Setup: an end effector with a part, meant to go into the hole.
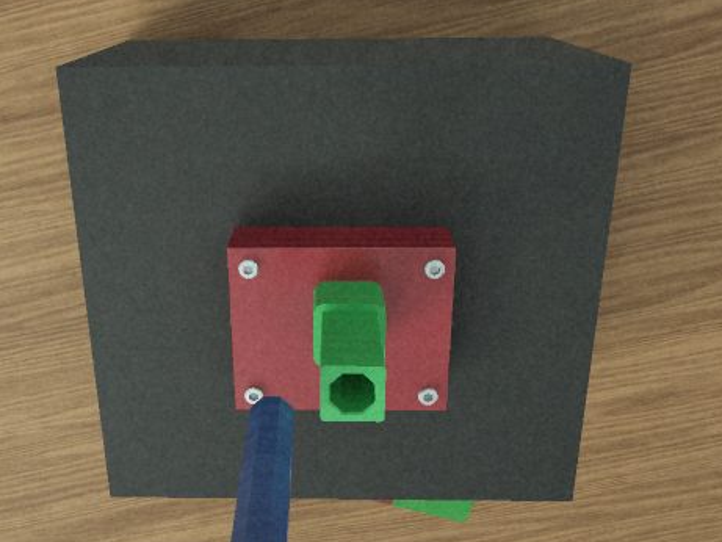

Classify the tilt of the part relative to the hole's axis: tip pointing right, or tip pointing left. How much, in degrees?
Left, 1 degree
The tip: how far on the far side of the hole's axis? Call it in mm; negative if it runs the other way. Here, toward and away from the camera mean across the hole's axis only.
+5
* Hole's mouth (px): (352, 394)
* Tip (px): (272, 414)
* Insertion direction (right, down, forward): [0.02, -0.31, 0.95]
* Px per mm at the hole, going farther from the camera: 4.0
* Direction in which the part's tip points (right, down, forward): [0.00, -0.31, 0.95]
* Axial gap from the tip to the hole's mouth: 1 mm
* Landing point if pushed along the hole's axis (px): (272, 410)
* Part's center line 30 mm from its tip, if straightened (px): (258, 525)
